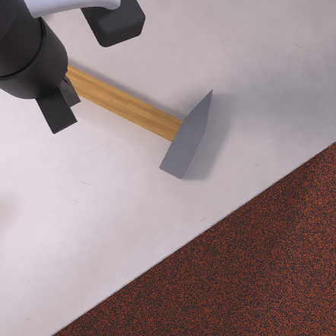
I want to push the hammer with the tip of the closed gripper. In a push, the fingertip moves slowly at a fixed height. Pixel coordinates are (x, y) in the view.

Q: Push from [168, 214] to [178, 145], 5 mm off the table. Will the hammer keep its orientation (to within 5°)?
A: Yes.
